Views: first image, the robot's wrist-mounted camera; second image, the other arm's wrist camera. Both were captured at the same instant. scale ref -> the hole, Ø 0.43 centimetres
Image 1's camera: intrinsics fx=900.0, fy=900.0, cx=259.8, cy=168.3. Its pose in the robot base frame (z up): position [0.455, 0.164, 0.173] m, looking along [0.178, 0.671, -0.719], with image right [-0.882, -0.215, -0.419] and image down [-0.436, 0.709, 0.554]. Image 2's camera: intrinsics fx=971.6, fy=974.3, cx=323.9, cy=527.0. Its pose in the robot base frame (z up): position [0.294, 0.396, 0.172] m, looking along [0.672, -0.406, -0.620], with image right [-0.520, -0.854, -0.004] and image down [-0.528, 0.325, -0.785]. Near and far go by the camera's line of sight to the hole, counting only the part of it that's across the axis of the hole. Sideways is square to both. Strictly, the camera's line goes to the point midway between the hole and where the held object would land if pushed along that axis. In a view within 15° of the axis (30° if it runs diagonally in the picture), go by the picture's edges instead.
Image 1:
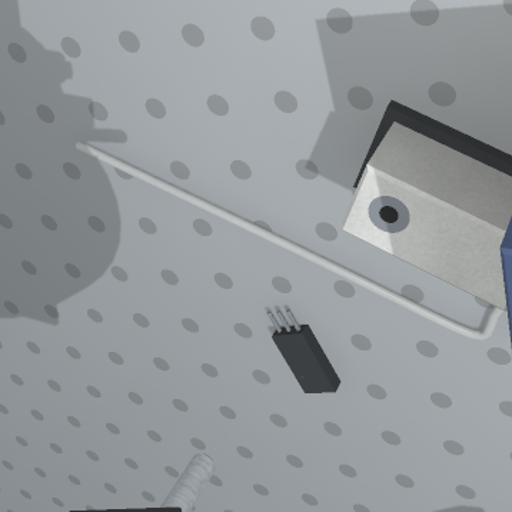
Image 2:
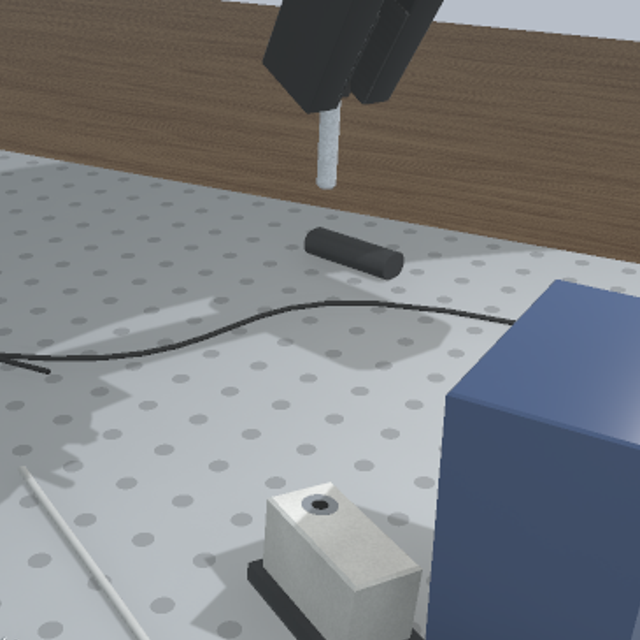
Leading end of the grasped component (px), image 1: [206, 460]
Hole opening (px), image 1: [388, 214]
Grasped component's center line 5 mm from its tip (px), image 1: [190, 485]
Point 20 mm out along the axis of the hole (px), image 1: [360, 265]
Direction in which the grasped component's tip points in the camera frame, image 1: [0.42, -0.48, 0.77]
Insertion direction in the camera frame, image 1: [0.39, -0.47, 0.79]
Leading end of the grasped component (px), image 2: [326, 187]
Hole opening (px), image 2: [320, 504]
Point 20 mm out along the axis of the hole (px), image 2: [327, 434]
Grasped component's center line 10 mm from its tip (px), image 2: [328, 136]
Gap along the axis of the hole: 7.60 cm
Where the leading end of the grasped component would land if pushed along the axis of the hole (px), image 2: [299, 493]
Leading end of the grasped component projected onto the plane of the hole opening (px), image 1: [358, 208]
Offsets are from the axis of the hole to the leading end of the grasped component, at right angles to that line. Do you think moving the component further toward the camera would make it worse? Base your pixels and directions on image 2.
No
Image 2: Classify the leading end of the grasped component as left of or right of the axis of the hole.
Left
